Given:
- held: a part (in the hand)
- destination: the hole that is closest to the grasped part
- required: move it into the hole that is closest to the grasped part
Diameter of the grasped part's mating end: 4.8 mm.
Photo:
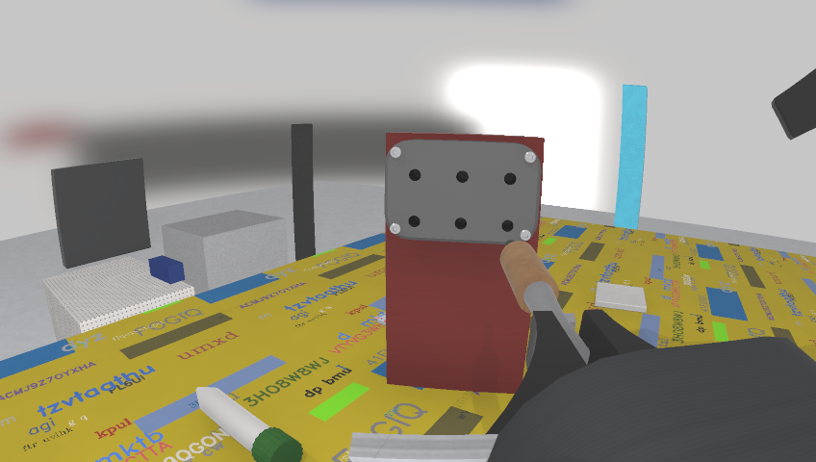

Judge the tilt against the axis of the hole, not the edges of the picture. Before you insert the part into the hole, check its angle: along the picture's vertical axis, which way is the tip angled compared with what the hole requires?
Up

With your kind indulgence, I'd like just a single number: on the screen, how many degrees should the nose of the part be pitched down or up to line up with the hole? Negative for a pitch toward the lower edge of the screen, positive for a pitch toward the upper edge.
-5°

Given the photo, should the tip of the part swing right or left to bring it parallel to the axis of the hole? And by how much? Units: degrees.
8° right

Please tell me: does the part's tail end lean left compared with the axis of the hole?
No

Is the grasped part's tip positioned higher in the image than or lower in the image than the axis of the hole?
Lower
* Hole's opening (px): [507, 225]
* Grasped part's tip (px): [510, 244]
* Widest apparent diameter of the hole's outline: 12 px
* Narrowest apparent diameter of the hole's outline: 12 px
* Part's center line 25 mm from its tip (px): [523, 268]
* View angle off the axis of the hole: 13°
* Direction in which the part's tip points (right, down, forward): [0.01, -0.31, 0.95]
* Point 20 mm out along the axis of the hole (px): [510, 236]
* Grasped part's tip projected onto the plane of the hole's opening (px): [507, 232]
